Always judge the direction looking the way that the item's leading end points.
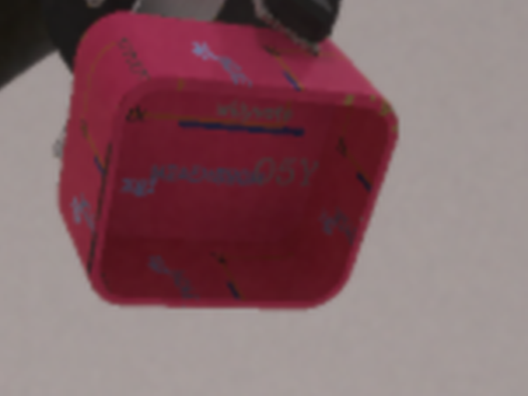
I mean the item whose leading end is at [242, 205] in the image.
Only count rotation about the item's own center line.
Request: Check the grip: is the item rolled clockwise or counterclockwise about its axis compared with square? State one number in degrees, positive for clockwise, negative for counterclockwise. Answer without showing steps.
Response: 21
